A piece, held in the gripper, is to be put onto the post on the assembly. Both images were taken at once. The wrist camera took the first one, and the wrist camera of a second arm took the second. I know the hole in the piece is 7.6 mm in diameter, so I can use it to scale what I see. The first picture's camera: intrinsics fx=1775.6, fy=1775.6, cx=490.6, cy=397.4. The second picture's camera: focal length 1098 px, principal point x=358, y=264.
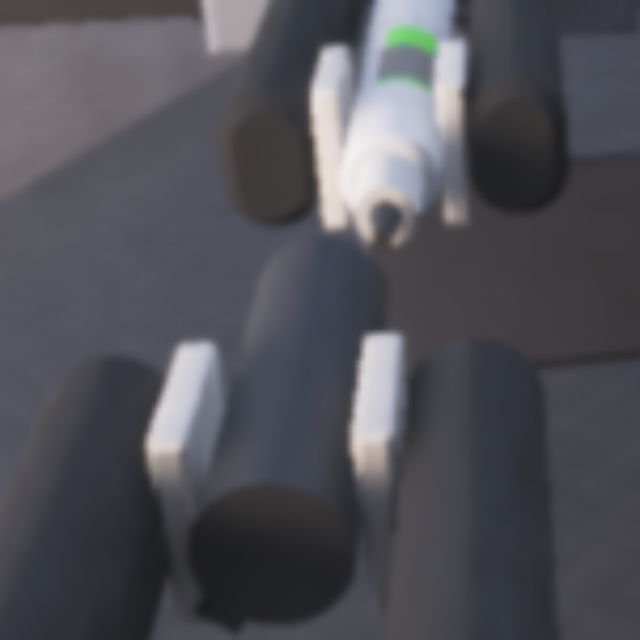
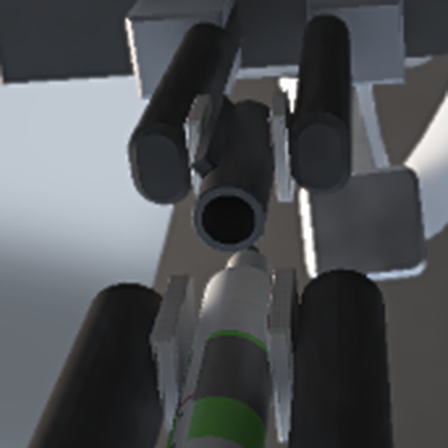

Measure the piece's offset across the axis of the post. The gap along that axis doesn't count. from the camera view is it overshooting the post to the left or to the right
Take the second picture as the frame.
to the left

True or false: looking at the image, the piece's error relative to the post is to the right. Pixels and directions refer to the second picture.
False

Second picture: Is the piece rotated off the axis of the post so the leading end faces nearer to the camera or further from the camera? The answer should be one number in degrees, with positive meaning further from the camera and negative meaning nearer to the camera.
0

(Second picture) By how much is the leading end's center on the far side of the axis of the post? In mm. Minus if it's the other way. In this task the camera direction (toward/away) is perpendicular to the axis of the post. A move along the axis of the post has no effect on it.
1
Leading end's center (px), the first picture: x=324, y=294
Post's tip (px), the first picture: x=382, y=238
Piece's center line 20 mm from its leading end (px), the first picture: x=300, y=415
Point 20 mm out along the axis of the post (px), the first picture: x=368, y=343
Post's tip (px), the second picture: x=252, y=252
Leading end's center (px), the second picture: x=228, y=220
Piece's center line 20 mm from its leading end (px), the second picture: x=240, y=167
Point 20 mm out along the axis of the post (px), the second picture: x=262, y=193
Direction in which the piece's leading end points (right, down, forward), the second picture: [0.01, 0.44, -0.90]
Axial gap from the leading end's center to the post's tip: 11 mm
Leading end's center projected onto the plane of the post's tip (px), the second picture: x=220, y=253
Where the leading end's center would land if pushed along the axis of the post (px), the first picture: x=335, y=242

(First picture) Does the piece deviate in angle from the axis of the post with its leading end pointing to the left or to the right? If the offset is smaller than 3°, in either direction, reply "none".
none
